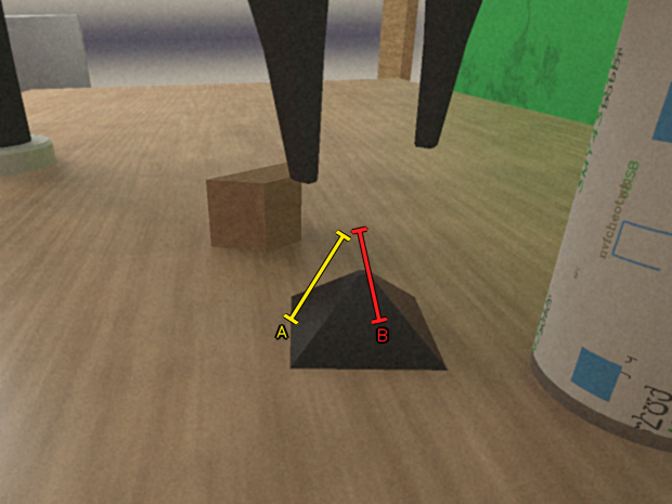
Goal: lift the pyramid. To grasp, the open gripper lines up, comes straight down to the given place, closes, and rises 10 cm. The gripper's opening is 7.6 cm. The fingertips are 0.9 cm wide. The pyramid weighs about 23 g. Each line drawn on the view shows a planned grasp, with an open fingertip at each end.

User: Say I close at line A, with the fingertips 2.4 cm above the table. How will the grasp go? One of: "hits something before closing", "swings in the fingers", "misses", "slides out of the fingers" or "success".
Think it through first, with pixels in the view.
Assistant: Open fingertips: (290, 319) and (343, 235)
Way in: clear.
Between the pads: nothing. They close 0.7 cm short of it.
Answer: misses
